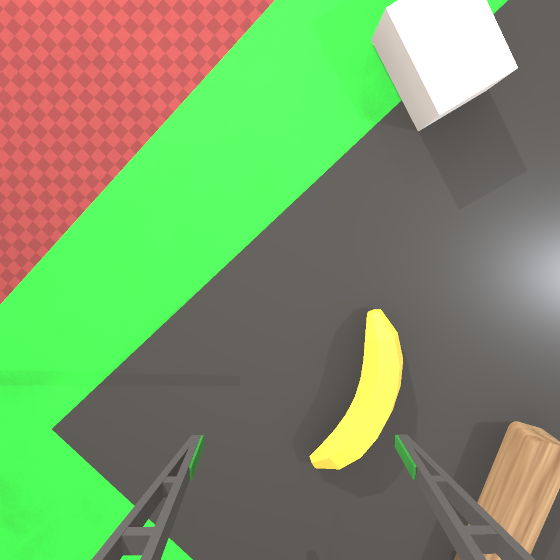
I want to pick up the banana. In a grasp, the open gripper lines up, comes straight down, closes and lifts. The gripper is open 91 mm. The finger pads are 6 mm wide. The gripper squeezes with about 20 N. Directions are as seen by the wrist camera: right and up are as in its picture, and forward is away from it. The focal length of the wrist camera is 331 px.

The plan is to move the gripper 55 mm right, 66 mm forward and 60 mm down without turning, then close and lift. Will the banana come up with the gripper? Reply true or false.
false

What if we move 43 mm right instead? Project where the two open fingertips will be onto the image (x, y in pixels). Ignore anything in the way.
(295, 441) and (485, 440)

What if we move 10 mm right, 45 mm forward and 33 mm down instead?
(237, 459) and (385, 458)

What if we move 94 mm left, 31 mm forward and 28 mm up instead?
(51, 364) and (211, 364)

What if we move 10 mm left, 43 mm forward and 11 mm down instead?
(204, 425) and (354, 425)

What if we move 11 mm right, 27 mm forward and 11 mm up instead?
(234, 397) and (397, 396)

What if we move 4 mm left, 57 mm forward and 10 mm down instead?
(218, 413) and (358, 413)

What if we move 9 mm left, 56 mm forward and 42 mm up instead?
(210, 333) and (351, 333)

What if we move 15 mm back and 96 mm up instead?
(196, 235) and (406, 235)
